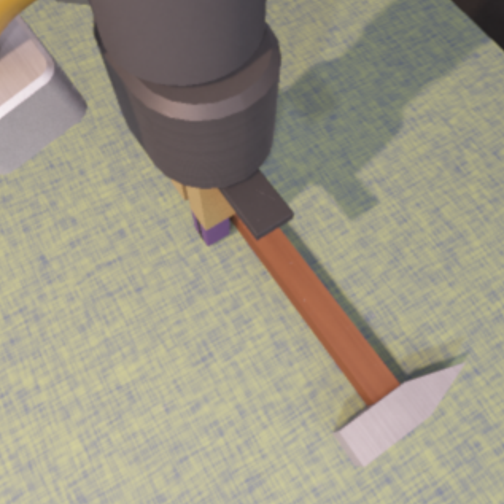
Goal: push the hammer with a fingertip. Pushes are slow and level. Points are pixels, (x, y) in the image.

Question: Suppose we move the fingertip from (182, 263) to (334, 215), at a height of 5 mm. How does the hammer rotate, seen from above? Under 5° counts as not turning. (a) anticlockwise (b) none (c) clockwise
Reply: c
